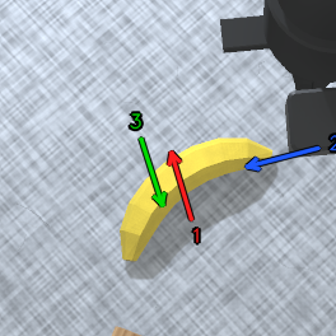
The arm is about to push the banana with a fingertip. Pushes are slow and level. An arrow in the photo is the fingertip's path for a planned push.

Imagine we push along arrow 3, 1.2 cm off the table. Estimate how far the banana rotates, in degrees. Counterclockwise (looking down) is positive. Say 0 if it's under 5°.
28
